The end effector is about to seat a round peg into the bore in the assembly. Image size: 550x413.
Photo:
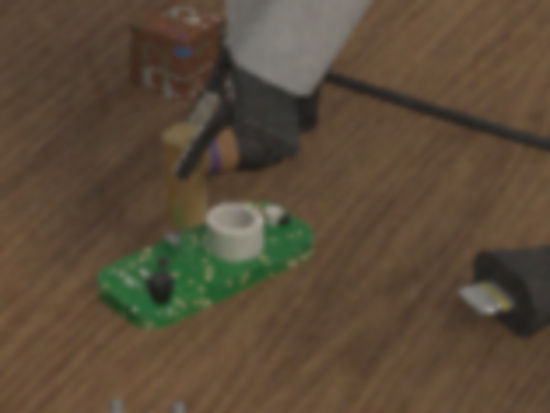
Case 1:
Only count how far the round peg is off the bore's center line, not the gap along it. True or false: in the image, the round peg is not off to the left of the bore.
False
